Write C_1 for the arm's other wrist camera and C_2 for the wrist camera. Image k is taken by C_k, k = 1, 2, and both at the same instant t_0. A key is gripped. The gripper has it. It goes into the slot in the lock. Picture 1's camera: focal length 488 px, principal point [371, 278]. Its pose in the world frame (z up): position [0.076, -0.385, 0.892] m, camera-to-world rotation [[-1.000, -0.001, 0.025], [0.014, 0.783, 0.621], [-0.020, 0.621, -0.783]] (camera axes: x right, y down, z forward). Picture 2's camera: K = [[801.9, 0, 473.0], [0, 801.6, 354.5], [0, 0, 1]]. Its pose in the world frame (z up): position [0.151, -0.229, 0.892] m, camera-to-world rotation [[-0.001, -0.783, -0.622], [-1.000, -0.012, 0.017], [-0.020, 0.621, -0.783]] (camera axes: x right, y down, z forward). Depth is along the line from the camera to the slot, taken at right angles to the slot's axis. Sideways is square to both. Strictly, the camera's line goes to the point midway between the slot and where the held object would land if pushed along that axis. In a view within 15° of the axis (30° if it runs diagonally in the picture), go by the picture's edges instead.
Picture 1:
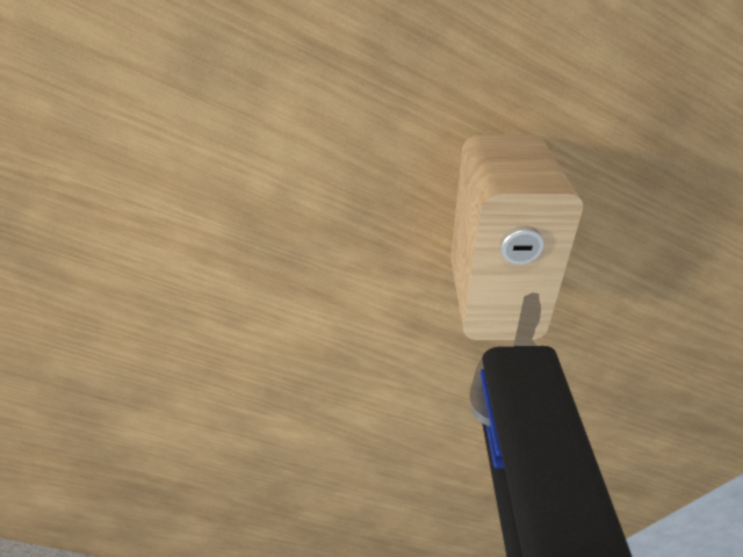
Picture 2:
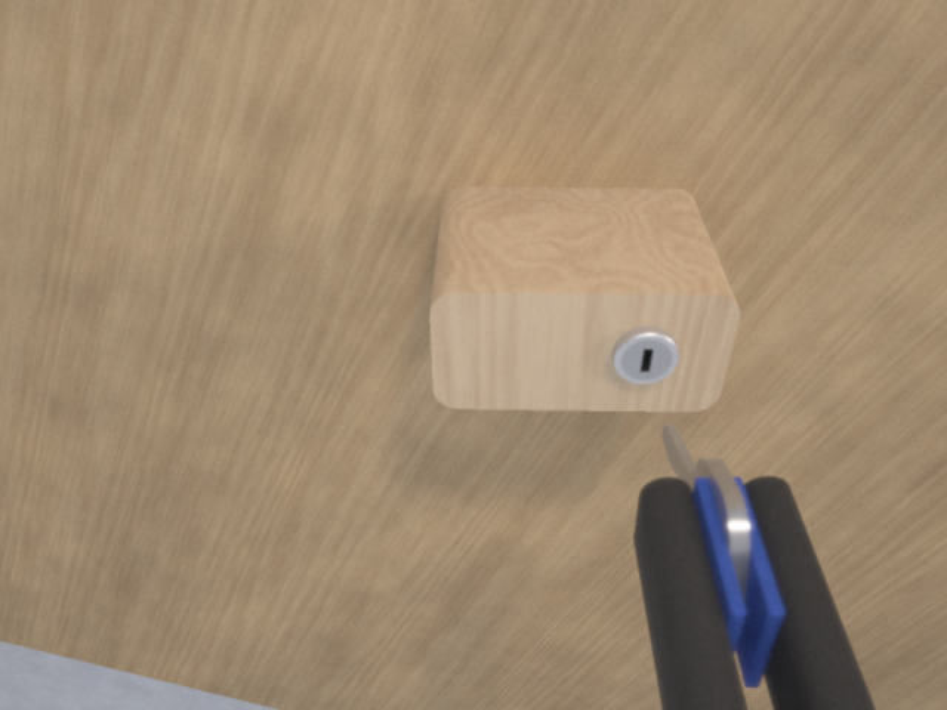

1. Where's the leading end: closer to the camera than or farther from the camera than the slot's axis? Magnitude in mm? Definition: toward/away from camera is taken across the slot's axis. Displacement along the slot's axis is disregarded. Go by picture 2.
closer, 1.9 mm

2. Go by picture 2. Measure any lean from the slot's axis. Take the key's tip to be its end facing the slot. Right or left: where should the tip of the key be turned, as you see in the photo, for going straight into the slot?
right

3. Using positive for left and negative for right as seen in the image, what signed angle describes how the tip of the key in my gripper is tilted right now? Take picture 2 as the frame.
5°

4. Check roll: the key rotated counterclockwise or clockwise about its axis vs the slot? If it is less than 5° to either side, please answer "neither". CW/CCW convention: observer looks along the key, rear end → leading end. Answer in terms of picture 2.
neither

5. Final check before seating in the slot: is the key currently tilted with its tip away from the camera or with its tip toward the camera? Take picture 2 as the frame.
It is tilted with its tip 19° away from the camera.

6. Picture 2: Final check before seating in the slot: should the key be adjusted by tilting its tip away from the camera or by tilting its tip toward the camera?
It should be adjusted by tilting its tip 19° toward the camera.
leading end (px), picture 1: [535, 295]
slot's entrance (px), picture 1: [522, 248]
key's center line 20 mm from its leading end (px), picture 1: [528, 333]
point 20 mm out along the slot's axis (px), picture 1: [534, 278]
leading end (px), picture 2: [666, 433]
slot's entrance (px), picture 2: [646, 360]
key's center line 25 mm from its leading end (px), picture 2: [691, 484]
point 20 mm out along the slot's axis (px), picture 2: [659, 412]
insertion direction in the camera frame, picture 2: [0.02, -0.62, 0.78]
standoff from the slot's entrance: 29.5 mm
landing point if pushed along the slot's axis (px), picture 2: [647, 354]
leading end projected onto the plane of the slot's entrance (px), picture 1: [517, 248]

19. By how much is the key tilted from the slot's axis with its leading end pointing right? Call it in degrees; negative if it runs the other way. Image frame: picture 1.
18

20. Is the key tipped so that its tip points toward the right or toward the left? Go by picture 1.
Its tip points toward the right.
